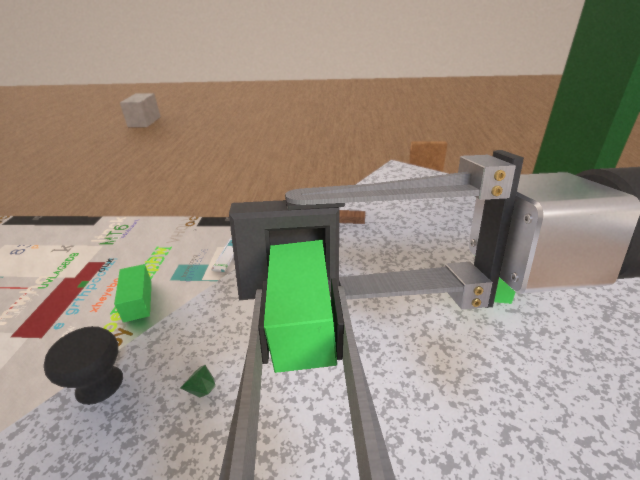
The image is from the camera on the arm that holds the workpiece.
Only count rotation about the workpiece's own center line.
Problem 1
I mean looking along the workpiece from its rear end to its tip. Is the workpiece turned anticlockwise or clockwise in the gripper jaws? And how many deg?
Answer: 5° anticlockwise
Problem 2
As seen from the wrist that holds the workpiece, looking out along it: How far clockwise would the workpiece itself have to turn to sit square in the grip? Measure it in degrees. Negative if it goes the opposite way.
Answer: 5
